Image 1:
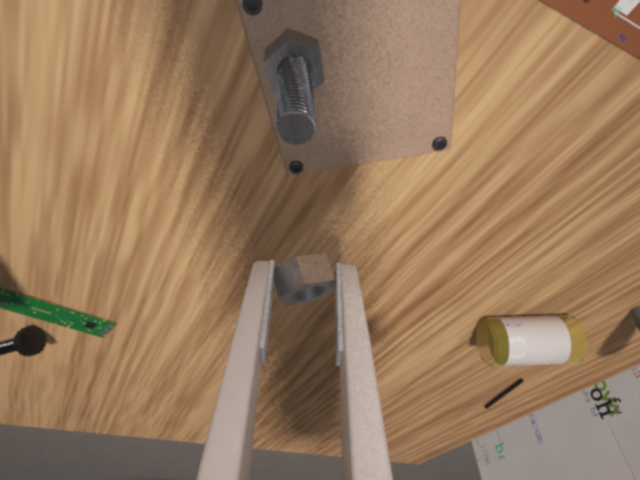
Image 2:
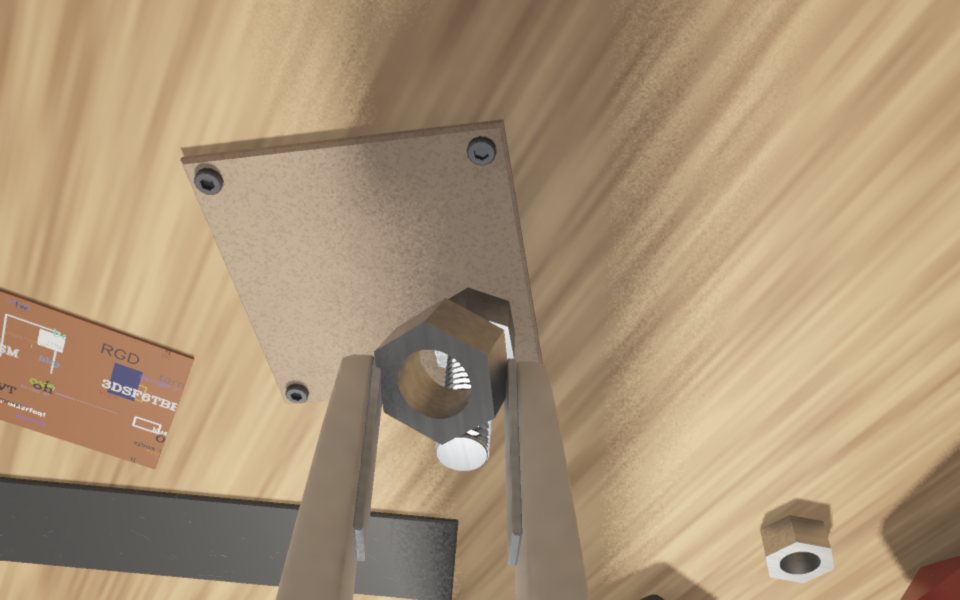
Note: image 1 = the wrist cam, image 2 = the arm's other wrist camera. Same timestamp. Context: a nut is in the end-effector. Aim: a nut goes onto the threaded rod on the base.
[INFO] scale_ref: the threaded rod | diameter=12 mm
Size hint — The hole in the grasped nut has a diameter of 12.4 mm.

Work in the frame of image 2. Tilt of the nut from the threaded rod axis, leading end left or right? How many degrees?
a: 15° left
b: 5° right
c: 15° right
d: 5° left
c
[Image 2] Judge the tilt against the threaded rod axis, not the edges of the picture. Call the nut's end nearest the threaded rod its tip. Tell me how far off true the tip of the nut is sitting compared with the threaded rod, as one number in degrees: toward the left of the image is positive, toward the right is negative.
-15°
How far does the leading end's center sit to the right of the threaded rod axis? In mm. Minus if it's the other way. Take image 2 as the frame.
-4
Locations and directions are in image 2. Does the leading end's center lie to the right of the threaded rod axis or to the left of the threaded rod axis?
left
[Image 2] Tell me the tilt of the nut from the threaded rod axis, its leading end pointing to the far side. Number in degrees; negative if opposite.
+16
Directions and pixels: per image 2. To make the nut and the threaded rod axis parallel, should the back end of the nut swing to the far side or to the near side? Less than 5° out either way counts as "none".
far side
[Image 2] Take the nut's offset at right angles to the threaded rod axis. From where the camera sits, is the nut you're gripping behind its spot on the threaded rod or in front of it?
In front
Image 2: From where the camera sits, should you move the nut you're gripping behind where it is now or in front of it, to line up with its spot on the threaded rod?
Behind
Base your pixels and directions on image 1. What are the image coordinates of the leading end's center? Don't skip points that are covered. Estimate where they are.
(301, 266)
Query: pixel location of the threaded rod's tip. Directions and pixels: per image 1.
(296, 129)
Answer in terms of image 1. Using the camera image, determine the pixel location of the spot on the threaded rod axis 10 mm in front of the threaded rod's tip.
(296, 150)
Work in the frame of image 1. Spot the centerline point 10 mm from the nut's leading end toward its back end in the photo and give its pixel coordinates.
(308, 293)
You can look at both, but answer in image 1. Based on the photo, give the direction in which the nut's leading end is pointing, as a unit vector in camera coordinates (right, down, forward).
[-0.28, -0.87, 0.41]
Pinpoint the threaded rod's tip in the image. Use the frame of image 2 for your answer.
(461, 454)
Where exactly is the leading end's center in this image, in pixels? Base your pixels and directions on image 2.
(453, 357)
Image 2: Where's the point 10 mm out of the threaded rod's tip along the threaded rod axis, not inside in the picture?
(457, 491)
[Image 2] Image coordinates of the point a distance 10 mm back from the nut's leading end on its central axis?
(434, 384)
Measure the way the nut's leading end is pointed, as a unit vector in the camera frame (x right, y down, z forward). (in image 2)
[0.29, -0.37, 0.88]
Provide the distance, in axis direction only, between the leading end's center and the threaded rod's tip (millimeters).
16 mm
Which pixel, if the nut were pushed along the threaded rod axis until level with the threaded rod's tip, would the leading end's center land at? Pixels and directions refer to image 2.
(461, 296)
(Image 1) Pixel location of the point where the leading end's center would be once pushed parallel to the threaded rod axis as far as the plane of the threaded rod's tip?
(300, 231)
